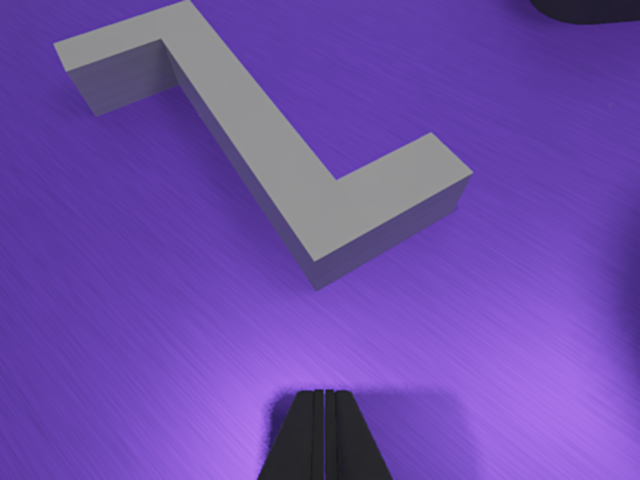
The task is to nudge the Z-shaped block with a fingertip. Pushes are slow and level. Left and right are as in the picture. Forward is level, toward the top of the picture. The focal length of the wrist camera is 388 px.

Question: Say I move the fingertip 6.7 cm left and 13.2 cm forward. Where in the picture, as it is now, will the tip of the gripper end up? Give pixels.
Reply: (162, 60)

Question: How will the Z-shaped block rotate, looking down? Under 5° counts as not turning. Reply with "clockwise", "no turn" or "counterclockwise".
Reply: no turn

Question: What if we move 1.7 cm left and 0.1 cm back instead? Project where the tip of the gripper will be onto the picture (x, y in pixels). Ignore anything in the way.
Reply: (256, 400)

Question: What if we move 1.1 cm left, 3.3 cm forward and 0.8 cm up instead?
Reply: (284, 265)
